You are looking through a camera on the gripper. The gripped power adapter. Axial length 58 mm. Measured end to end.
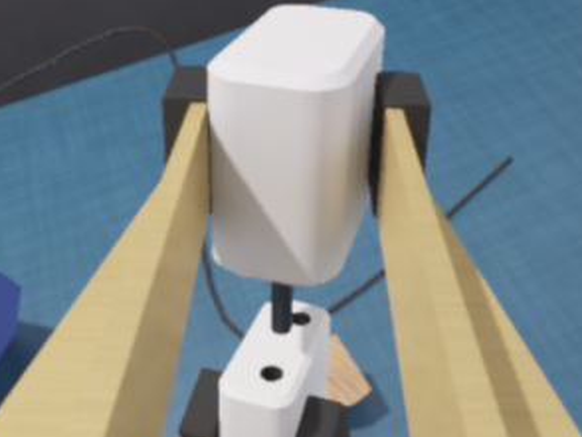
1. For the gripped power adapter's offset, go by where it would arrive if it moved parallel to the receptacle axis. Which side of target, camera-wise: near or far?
Near.

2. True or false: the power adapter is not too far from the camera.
True

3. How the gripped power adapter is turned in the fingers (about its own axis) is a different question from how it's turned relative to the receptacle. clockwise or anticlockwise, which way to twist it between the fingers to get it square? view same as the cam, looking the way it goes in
anticlockwise

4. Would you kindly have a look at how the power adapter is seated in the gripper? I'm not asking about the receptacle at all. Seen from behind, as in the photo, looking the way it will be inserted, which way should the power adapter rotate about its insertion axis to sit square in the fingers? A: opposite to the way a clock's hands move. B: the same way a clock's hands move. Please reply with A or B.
A

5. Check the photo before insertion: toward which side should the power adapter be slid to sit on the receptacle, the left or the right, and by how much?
The left, 1.5 mm
